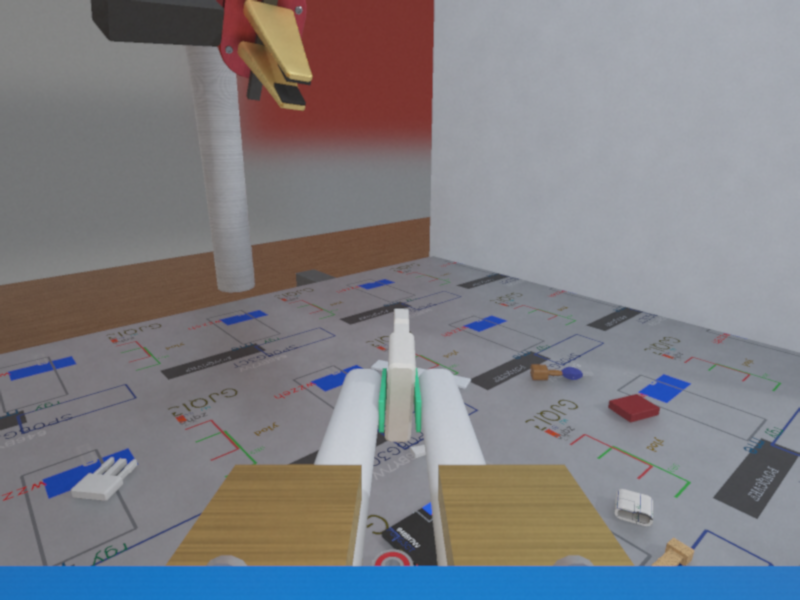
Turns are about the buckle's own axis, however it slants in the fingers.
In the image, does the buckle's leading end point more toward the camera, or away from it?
away
